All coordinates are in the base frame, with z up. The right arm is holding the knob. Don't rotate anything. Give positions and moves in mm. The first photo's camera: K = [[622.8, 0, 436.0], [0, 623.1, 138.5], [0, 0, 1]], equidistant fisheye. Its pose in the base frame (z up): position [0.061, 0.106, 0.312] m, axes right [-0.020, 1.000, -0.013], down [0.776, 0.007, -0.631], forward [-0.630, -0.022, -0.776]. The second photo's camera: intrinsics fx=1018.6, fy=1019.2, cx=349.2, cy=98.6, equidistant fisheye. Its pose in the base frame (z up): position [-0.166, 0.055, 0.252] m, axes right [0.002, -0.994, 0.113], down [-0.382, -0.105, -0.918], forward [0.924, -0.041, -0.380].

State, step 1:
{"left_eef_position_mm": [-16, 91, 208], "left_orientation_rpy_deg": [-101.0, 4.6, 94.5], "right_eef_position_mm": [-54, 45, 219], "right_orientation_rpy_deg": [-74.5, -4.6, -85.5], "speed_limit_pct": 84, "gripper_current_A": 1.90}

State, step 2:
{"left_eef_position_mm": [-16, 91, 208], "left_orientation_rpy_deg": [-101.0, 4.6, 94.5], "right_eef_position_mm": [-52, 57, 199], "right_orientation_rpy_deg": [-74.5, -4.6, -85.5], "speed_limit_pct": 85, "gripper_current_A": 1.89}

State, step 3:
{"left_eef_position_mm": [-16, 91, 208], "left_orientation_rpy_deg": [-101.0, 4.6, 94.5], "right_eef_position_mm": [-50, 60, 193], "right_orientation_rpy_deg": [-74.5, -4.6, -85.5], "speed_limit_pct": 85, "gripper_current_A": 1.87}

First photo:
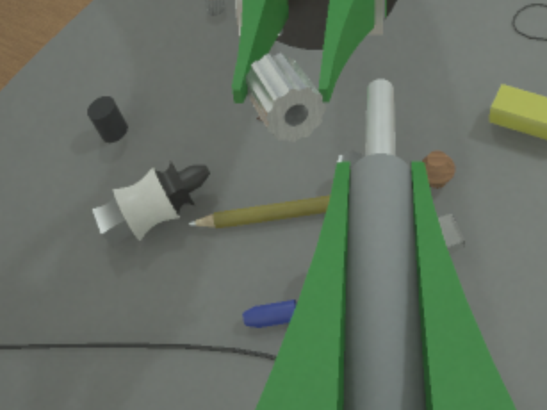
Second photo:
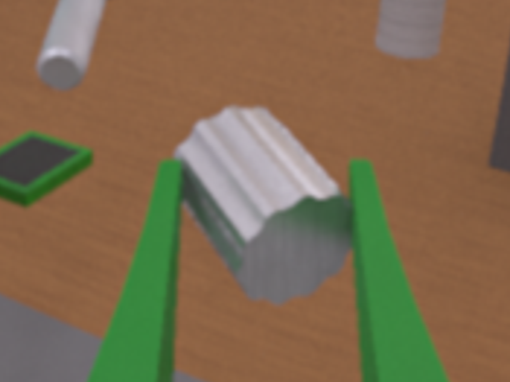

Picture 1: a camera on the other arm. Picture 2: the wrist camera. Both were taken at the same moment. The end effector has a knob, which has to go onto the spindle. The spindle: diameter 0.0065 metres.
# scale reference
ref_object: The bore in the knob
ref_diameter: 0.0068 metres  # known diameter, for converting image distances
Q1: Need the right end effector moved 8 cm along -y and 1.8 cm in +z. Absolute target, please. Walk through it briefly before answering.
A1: Now at [-50, 60, 193]
Move by [0, -80, 18]
x: -50 + 0 = -50
y: 60 - 80 = -20
z: 193 + 18 = 211
Answer: [-50, -20, 211]

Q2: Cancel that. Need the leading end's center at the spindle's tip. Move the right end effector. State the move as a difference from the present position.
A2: [0, 23, 10]

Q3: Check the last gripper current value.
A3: 1.87 A
